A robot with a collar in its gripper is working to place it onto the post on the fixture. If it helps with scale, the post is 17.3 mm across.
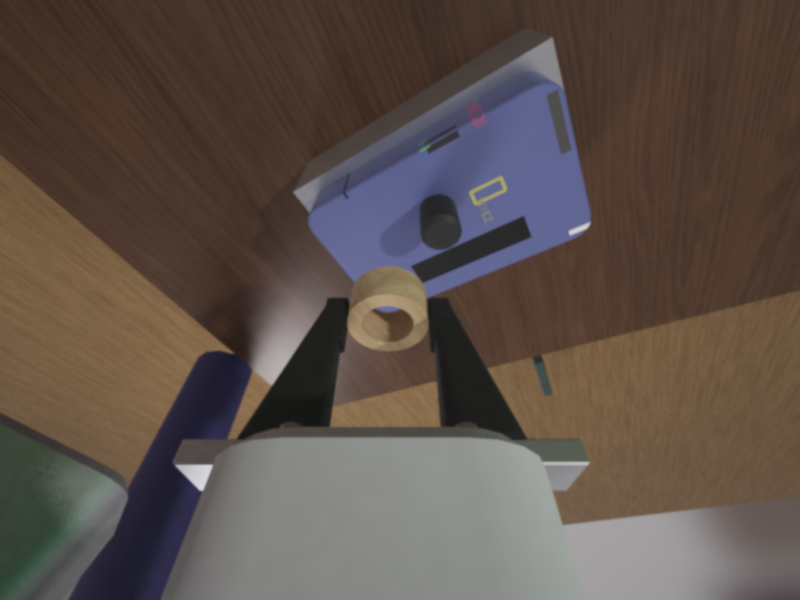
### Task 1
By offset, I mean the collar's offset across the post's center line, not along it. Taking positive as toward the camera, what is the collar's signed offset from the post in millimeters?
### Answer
-7.8 mm
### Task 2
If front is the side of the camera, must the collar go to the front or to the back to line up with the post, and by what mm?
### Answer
To the front, 7.8 mm.
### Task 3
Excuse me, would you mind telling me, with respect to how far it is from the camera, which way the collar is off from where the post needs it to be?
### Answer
Too far from the camera
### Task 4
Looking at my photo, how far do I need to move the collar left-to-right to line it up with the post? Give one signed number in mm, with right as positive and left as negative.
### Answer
+22.2 mm
